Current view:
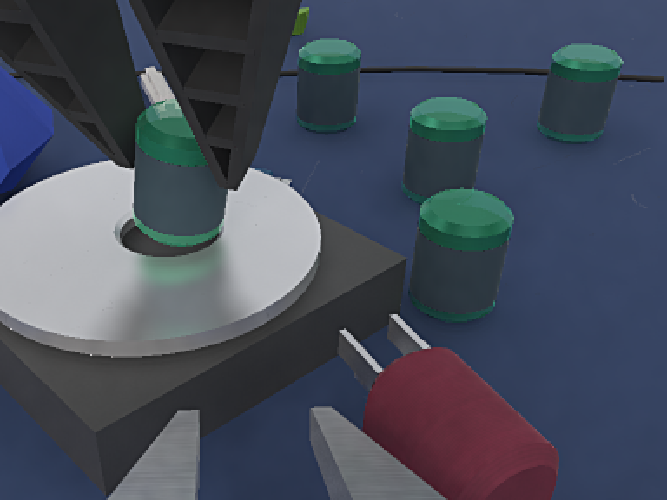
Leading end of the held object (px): (177, 224)
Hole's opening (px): (169, 227)
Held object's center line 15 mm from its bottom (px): (182, 172)
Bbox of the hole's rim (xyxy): [119, 202, 219, 254]
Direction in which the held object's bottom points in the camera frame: [-0.10, 0.73, 0.68]
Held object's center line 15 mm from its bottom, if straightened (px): (173, 169)
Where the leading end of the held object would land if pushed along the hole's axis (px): (178, 233)
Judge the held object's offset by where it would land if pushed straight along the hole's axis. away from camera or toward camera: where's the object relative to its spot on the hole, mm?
toward camera, 3.6 mm
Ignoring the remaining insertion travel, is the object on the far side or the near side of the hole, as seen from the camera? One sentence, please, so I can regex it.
It is on the near side.
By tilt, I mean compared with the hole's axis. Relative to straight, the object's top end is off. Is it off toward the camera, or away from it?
toward
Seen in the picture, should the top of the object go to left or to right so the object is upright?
left
